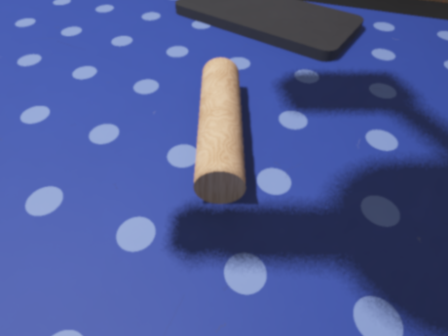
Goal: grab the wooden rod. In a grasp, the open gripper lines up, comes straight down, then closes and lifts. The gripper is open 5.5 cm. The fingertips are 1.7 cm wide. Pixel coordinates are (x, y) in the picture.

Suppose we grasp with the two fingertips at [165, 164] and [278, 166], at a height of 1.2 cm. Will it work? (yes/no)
yes
